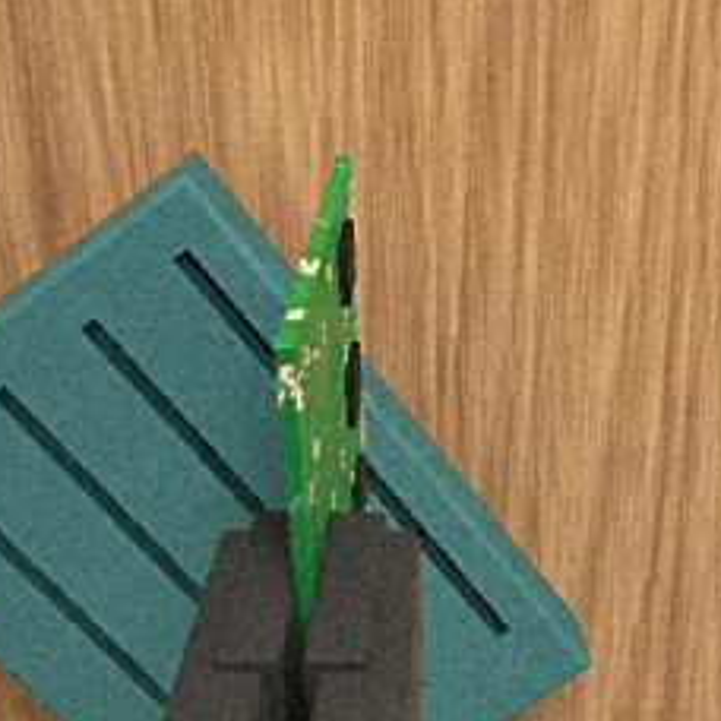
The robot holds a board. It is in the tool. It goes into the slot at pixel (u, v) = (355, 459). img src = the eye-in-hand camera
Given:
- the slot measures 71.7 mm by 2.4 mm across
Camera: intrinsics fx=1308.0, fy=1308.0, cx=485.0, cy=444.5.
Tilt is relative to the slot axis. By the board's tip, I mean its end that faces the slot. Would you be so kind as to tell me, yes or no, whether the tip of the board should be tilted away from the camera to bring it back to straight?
Yes
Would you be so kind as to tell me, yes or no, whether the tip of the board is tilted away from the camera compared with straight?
No
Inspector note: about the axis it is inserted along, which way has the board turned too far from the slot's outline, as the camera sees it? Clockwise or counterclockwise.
clockwise
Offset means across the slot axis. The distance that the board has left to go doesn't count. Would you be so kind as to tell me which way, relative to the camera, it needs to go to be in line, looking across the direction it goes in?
Away from the camera
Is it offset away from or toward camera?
Toward
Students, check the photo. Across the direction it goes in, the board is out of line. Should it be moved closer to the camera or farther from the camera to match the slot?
Farther
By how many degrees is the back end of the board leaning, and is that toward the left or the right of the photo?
6°, toward the left.
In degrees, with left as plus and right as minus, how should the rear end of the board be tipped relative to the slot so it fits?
-6°
